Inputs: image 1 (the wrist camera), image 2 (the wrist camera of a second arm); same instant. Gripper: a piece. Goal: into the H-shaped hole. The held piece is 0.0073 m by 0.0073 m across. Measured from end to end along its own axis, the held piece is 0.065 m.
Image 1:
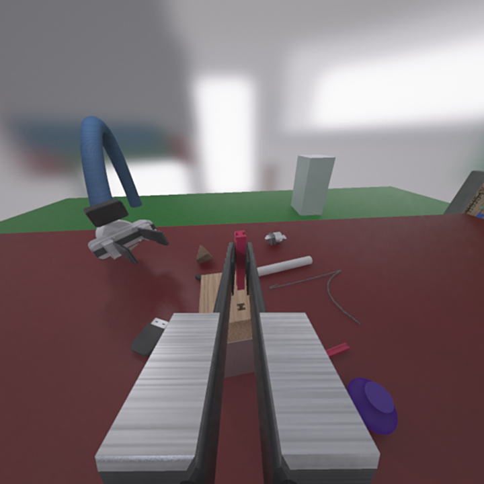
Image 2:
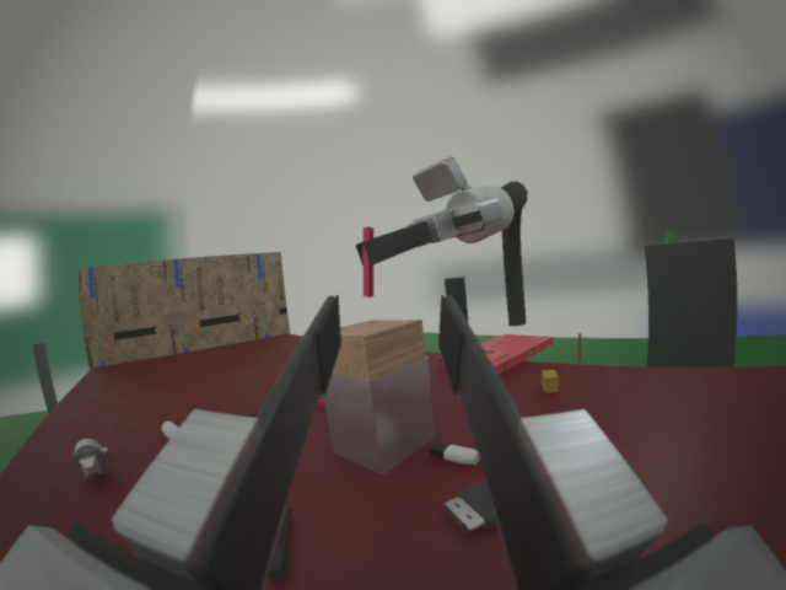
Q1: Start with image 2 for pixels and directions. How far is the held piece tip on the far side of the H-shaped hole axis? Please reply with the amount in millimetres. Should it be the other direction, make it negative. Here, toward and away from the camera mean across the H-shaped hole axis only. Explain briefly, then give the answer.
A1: Image 2: tip at (368, 296), H-shaped hole at (375, 322)
Image 1: tip at (240, 286), H-shaped hole at (241, 306)
Let g be the gap along the axis, d the offset away from image 2's camera, and s the offset to the right in image 2
s ≈ -3.5 mm
In image 2 it looks 23.7 mm out along the axis: 0.99 g + 0.12 d = 23.7
In image 1 it looks 0.0 mm across the axis (right is positive): 0.79 d - 0.61 s = 0.0
Solving: g = 24.3 mm, d = -2.7 mm
Answer: -2.7
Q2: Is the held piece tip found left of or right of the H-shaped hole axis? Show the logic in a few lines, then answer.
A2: Tip at (368, 296), H-shaped hole at (375, 322)
Gap along the axis ≈ 24.3 mm
Pushed straight in, it lands at (371, 323)
Its miss has a component of 3.8 px left
Scale that way ≈ 1.09 px/mm
Offset = 3.8 / 1.09 = 3.5 mm
Answer: Left
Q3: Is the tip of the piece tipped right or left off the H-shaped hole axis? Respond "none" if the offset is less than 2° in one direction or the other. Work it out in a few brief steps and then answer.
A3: Tip at (368, 296)
50 mm back along its center line: (368, 243)
If it were straight, that would be at (362, 242)
The difference has a component of 5.9 px right
At about 1.08 px/mm, that's 5.9 / 1.08 = 5.5 mm
Its back end leans asin(5.5 / 50) = 6° that way, so its tip points left
Answer: Left
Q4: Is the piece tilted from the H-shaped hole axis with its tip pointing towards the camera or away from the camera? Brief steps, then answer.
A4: If it were straight, the piece would be seen about 88° from end-on
It's seen about 94° from end-on
Its back end leans 94 - 88 = 6° away from the camera, so its tip points towards the camera
Answer: Towards
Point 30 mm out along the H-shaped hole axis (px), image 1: (240, 286)
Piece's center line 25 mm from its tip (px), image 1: (240, 270)
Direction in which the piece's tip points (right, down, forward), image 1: [-0.01, 0.76, 0.65]
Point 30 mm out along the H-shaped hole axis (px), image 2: (371, 290)
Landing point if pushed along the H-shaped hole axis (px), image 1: (241, 303)
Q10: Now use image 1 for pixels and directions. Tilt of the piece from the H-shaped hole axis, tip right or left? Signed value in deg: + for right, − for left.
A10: -1
